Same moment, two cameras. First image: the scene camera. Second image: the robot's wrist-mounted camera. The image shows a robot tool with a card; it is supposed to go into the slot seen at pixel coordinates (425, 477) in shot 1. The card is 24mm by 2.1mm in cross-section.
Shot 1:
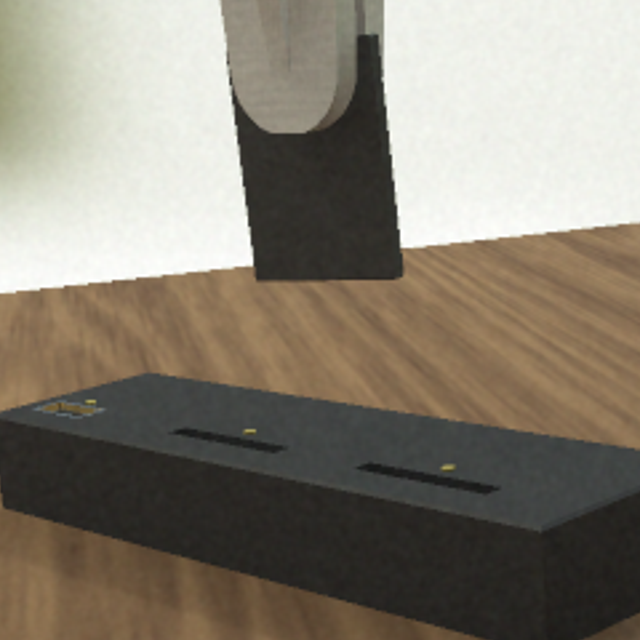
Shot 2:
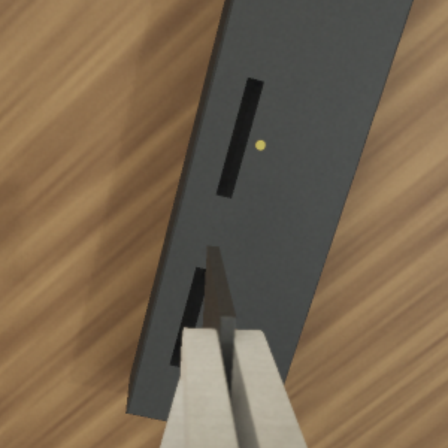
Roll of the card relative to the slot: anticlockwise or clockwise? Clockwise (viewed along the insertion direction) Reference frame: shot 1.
anticlockwise

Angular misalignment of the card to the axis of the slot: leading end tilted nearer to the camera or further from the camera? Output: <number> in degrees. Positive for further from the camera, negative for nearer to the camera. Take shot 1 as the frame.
-1

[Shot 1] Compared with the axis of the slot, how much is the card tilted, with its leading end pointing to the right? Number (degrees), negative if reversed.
2

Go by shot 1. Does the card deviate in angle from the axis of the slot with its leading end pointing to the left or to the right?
right

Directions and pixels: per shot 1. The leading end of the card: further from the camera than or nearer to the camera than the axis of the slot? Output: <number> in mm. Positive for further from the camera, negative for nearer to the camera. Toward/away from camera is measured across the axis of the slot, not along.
10

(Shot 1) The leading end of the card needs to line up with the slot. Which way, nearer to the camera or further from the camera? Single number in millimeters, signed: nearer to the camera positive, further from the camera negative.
10
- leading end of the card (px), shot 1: (328, 279)
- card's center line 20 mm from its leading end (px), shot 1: (310, 133)
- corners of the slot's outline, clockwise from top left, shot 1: (352, 468), (370, 462), (503, 487), (486, 494)
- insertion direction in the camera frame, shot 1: [0.09, 0.95, 0.30]
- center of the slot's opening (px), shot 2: (189, 318)
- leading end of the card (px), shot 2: (209, 308)
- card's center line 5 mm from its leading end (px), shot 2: (210, 319)
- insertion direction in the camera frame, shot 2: [-0.02, -0.31, 0.95]
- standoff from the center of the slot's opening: 27 mm
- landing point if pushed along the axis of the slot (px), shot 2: (202, 257)
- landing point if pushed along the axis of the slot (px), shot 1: (344, 465)
